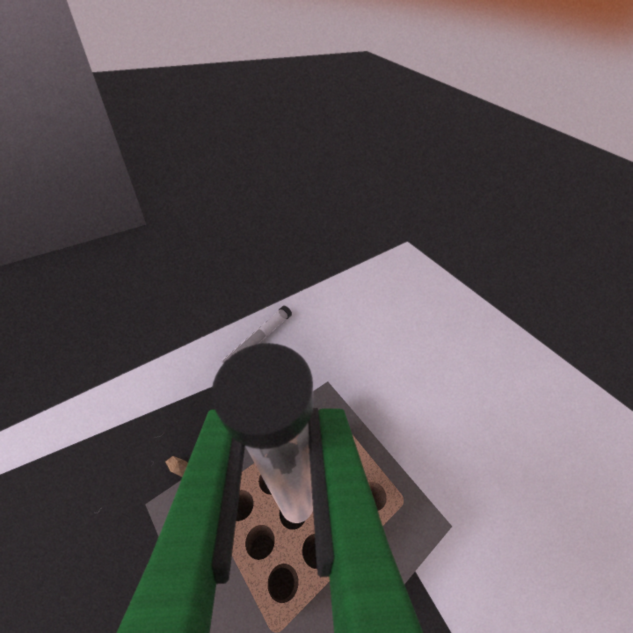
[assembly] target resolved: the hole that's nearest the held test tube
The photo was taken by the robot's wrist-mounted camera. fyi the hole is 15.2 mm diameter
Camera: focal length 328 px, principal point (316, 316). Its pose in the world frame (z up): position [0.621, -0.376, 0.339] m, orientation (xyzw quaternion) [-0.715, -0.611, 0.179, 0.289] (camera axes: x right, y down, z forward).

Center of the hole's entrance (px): (293, 513)
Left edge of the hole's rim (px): (279, 513)
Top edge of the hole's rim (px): (293, 498)
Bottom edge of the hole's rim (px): (292, 529)
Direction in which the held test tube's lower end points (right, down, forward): [0.01, 0.63, 0.77]
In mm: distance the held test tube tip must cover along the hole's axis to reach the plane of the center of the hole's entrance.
Can't tell exactly when looking along the axis: roughly 43 to 65 mm. A side view would settle it.
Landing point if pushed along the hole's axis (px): (292, 521)
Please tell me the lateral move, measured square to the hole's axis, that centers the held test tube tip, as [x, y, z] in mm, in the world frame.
[-3.7, 0.9, 0.0]
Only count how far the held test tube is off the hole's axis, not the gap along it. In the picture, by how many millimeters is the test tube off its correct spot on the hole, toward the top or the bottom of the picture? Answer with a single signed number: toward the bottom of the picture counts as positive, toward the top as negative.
+3.8 mm
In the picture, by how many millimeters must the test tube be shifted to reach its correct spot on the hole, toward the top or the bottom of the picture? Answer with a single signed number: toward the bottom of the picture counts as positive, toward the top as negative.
-3.8 mm
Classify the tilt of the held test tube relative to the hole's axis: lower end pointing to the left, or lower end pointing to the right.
Right
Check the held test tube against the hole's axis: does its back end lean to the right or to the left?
Left
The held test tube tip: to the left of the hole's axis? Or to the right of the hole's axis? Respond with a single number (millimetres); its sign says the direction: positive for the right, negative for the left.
-0.2
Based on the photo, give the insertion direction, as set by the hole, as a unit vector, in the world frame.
[0.00, 0.00, -1.00]
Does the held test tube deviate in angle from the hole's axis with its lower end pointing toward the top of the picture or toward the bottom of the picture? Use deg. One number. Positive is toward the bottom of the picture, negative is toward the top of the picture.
0
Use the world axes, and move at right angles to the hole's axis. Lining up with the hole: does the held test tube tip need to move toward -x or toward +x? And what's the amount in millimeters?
3.7 mm -x
